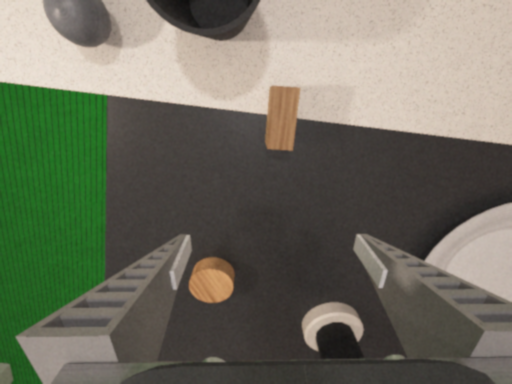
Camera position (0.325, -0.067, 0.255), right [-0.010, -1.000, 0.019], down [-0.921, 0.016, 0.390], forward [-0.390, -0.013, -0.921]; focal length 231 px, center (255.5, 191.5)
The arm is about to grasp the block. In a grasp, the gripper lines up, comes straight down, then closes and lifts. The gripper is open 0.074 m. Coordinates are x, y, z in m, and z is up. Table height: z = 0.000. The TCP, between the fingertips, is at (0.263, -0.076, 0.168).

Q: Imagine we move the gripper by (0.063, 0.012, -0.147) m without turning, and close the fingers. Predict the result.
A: A finger hits the block on the way in.
